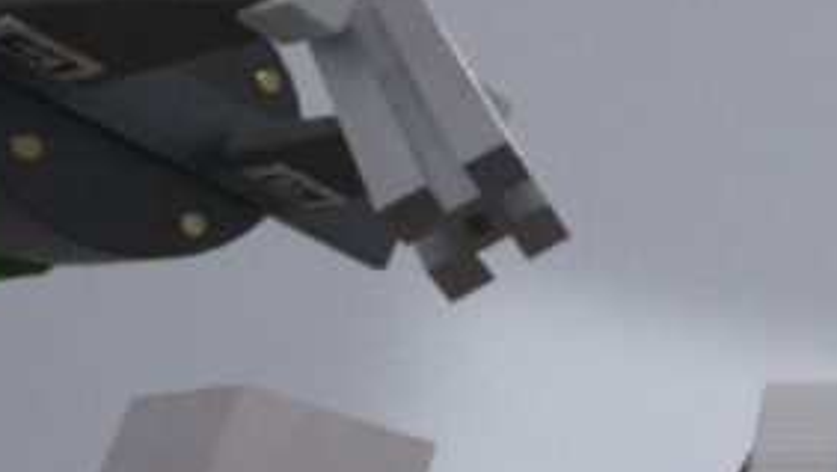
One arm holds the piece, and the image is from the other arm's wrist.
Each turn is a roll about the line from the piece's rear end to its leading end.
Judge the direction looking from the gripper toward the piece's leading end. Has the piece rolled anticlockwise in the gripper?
yes

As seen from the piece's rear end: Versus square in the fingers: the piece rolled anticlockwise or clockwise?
anticlockwise

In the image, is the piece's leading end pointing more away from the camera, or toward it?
toward
